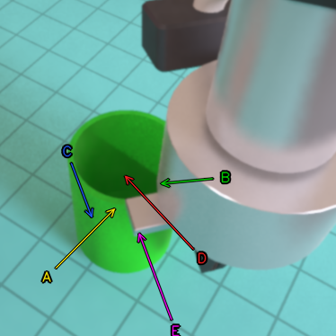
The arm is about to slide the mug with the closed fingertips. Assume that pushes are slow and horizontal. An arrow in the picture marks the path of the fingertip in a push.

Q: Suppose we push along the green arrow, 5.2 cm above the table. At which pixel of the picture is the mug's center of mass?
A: [133, 195]

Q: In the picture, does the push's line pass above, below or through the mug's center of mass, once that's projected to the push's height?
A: Through it

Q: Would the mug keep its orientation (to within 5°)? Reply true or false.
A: true
